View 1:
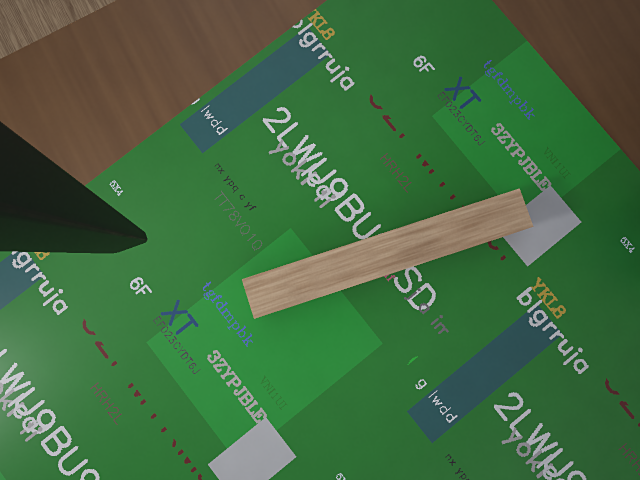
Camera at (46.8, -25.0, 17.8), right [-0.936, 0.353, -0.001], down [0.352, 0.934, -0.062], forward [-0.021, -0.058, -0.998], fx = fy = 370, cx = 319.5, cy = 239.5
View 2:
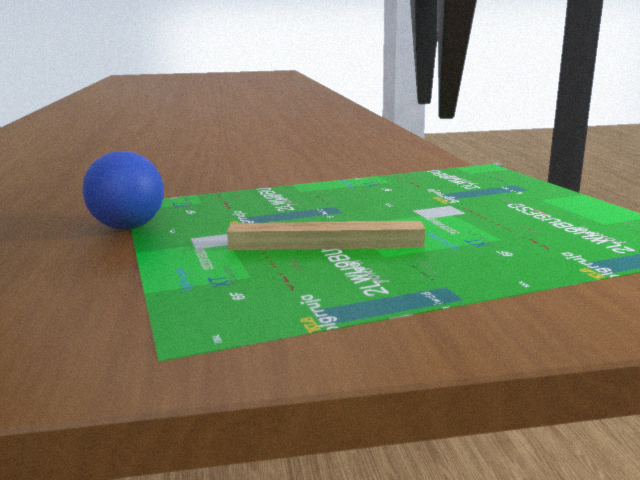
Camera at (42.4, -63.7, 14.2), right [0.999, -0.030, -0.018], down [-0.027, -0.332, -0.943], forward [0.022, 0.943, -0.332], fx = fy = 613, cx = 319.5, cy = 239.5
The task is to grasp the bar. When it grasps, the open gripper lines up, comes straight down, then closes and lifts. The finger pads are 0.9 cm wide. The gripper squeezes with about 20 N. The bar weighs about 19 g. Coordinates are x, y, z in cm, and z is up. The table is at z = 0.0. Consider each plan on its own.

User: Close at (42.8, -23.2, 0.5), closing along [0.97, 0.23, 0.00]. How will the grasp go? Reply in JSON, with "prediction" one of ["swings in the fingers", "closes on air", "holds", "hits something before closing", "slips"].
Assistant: {"prediction": "hits something before closing"}

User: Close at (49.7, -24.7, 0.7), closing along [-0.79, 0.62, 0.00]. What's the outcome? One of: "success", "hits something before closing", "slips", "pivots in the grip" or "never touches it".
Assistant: slips

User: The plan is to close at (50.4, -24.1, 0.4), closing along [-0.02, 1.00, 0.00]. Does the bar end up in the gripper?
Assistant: Yes.

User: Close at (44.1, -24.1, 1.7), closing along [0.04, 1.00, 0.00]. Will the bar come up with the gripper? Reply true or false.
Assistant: false

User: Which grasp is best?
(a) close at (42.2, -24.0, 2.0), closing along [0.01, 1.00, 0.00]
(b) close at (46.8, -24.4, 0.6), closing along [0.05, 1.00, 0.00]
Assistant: (b)

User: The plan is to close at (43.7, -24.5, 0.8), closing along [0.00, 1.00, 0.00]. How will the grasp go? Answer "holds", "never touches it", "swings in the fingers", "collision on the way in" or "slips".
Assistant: holds

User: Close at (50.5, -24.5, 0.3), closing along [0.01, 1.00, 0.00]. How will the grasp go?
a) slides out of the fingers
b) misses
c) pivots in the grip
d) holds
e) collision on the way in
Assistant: d

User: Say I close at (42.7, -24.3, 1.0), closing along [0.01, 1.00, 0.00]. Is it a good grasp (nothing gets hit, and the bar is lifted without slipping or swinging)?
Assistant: Yes
